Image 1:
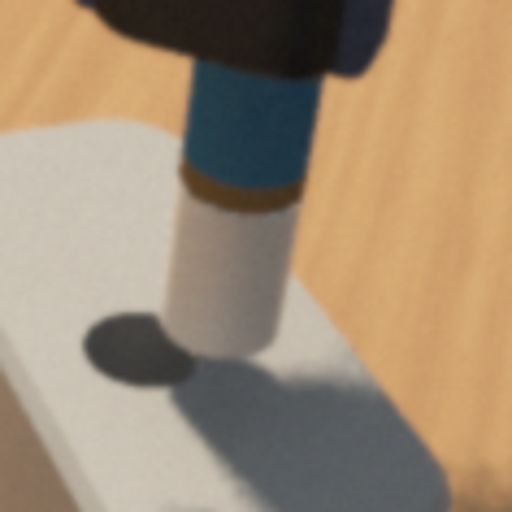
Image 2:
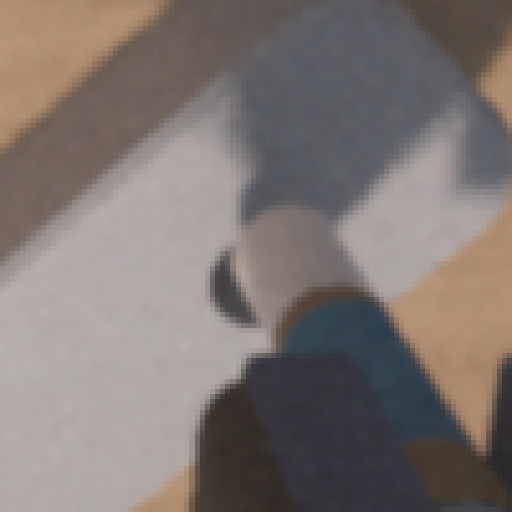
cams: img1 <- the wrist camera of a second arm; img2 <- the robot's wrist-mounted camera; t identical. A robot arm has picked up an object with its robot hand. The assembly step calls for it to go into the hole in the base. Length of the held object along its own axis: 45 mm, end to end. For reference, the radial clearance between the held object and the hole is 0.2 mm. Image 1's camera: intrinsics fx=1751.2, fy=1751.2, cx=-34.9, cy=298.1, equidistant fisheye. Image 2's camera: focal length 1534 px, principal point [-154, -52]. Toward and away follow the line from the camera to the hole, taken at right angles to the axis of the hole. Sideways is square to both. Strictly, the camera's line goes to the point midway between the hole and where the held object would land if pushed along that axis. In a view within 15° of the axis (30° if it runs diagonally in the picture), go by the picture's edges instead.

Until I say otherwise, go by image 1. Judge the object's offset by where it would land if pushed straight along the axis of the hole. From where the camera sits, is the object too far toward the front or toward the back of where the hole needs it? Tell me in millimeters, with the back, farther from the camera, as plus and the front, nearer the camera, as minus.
-2.0 mm
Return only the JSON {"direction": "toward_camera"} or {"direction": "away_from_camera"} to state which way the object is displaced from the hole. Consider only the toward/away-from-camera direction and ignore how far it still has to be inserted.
{"direction": "toward_camera"}
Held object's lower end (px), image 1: [218, 323]
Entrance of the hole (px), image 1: [143, 349]
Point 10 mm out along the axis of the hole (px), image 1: [155, 258]
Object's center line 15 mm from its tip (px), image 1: [242, 179]
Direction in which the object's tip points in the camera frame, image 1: [-0.04, 0.79, 0.61]
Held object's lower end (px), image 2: [285, 252]
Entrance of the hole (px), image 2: [262, 282]
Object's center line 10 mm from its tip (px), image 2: [316, 306]
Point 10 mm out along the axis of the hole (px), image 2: [289, 335]
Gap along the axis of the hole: 5.6 mm
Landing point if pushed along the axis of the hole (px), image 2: [270, 224]
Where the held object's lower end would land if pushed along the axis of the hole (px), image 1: [210, 373]
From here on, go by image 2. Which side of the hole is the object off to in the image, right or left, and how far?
Right, 3.4 mm
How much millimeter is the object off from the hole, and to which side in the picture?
3.4 mm to the right
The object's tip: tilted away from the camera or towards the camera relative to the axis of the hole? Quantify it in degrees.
0°
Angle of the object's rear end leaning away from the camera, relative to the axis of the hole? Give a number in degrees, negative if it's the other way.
0
